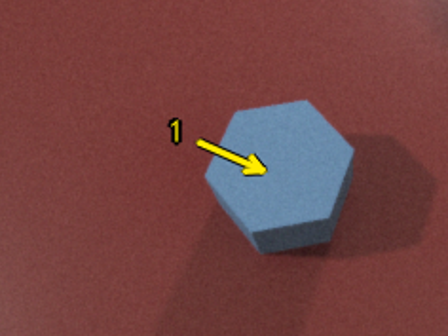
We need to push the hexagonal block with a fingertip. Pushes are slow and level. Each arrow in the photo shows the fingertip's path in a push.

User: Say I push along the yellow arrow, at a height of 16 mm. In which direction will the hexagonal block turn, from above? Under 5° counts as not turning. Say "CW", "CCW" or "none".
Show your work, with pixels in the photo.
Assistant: The push goes from (199, 142) to (262, 170).
In the photo, it goes mostly right.
The center of mass is at (283, 177).
The push's line passes through the center of mass.
Pushing right, through the center of mass, slides it with almost no turn.
Answer: none
